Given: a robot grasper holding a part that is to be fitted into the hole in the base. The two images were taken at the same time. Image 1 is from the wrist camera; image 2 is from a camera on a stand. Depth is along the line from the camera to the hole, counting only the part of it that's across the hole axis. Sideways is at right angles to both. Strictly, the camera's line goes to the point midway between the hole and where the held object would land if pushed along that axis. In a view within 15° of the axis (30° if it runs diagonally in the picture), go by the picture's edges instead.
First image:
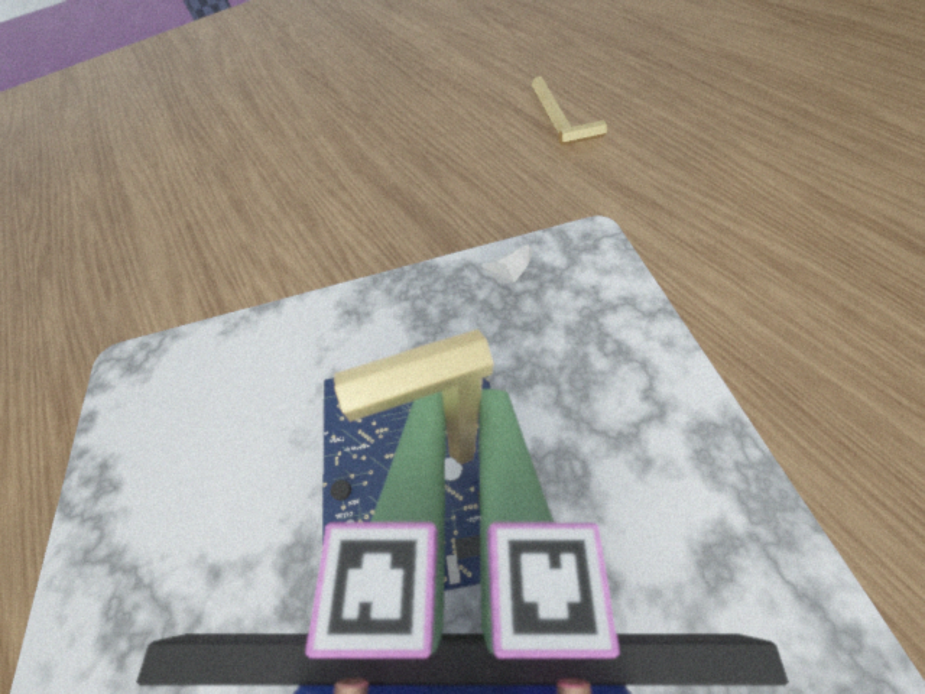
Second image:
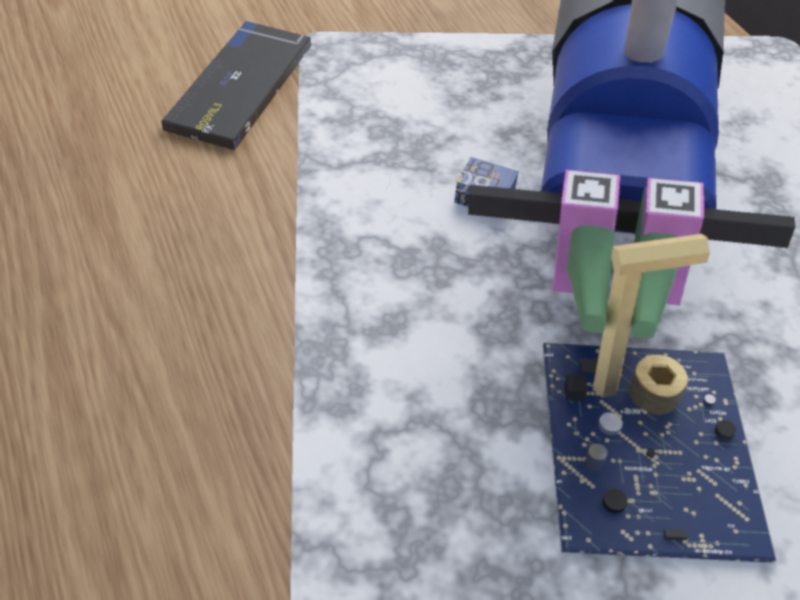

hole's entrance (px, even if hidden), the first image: (399, 520)
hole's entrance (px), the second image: (662, 374)
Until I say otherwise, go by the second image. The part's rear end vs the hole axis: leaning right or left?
left
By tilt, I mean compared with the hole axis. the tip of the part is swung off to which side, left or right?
right
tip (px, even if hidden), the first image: (462, 451)
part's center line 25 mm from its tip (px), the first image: (462, 426)
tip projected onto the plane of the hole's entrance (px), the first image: (465, 459)
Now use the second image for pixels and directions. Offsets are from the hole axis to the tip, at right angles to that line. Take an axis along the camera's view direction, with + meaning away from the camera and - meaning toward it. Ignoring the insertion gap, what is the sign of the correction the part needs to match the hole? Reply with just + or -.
+
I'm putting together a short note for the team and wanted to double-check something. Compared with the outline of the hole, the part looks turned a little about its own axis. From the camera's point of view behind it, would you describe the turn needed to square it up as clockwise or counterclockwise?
Clockwise
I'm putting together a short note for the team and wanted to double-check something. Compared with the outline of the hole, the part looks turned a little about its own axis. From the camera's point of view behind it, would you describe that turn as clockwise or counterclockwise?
Counterclockwise
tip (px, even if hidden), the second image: (605, 388)
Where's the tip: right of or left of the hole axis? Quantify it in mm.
left, 15.8 mm
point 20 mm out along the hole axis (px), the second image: (677, 339)
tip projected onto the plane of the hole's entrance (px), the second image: (599, 406)
